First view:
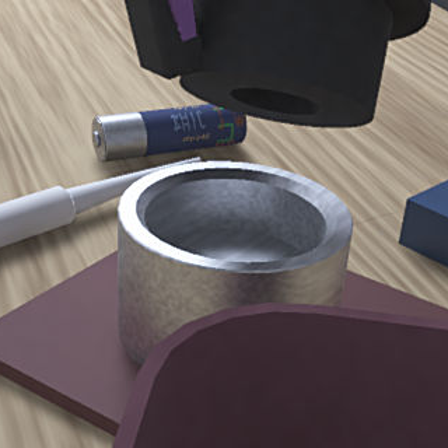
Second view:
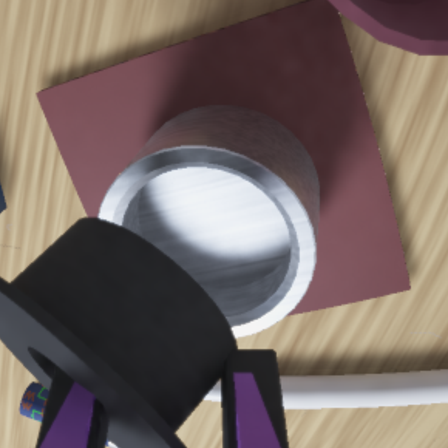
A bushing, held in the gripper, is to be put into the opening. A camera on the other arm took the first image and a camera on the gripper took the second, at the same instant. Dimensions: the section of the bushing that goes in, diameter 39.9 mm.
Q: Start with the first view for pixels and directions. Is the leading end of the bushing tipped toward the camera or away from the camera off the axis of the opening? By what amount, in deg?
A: toward, 33°
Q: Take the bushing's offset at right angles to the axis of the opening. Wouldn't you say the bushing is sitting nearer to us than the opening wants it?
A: Yes
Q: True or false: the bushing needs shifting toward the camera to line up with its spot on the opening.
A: False
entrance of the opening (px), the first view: [236, 210]
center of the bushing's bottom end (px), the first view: [276, 101]
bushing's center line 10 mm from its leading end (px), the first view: [285, 53]
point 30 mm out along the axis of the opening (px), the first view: [247, 76]
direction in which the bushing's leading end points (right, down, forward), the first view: [-0.19, 0.98, 0.03]
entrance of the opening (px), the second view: [201, 252]
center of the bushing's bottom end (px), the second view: [150, 296]
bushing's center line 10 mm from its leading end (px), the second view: [115, 334]
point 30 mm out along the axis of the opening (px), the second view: [166, 332]
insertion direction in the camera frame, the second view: [0.30, -0.27, 0.91]
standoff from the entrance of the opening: 25.6 mm
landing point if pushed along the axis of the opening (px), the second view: [182, 232]
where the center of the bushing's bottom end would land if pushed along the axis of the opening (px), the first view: [264, 214]
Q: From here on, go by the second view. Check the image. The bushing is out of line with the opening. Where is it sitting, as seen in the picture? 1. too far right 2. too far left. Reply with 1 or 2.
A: 2
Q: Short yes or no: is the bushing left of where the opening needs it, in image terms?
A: Yes
